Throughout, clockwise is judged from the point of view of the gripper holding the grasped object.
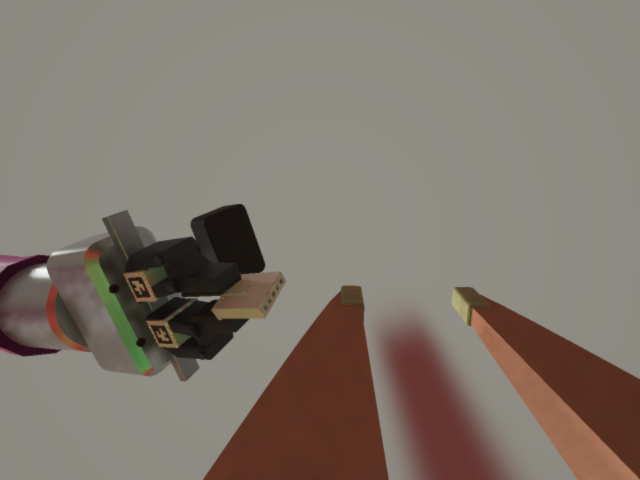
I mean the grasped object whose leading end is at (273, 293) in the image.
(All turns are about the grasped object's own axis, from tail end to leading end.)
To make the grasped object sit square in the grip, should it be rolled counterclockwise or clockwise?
Counterclockwise
